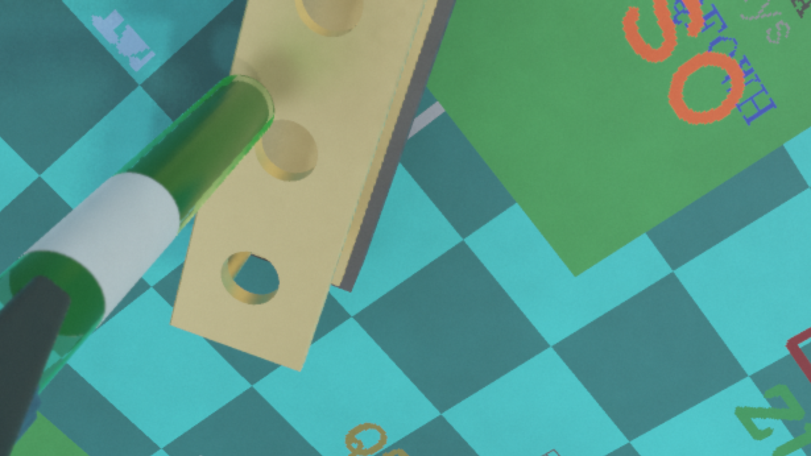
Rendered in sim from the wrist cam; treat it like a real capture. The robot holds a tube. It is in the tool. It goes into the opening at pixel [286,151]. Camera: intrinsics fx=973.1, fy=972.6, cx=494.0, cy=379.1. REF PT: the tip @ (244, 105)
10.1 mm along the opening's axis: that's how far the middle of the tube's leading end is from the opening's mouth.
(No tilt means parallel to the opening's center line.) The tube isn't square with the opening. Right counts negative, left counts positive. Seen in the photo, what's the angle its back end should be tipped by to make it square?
-2°

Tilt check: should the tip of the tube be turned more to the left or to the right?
left

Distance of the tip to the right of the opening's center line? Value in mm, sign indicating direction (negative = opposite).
-4.1

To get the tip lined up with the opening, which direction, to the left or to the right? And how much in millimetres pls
Right, 4.1 mm

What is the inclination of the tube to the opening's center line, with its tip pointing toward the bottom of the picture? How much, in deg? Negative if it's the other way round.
-1

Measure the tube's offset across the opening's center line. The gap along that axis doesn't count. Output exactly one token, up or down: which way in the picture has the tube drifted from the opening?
up
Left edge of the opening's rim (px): (255, 150)
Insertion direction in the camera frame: [0.07, -0.52, 0.85]
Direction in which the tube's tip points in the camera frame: [0.09, -0.55, 0.83]
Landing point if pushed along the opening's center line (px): (259, 90)
